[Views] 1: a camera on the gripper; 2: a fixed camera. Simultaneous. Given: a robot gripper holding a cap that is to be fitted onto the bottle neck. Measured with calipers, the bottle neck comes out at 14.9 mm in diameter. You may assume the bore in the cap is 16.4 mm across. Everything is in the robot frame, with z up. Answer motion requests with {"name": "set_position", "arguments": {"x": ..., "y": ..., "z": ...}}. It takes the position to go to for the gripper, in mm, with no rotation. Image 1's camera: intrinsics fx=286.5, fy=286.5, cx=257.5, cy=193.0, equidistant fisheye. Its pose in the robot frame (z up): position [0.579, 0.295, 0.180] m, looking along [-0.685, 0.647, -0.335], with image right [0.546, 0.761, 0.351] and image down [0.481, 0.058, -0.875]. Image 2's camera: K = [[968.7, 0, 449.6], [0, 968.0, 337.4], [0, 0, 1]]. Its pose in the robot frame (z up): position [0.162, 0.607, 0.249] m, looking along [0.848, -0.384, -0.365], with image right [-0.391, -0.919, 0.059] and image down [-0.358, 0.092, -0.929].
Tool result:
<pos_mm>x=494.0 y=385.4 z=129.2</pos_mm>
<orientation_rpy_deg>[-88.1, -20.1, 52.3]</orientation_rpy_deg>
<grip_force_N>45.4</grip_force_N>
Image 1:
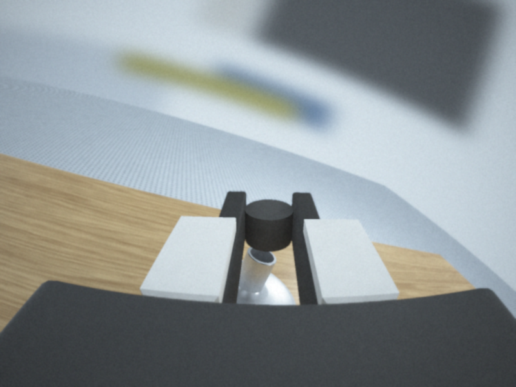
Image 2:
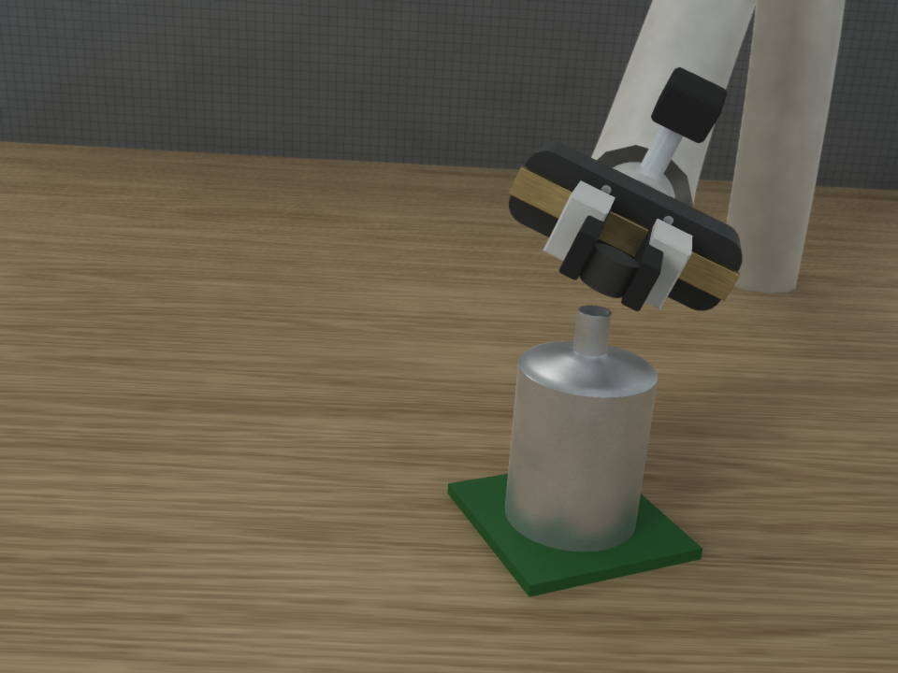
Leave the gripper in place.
{"name": "set_position", "arguments": {"x": 494.0, "y": 385.4, "z": 129.2}}
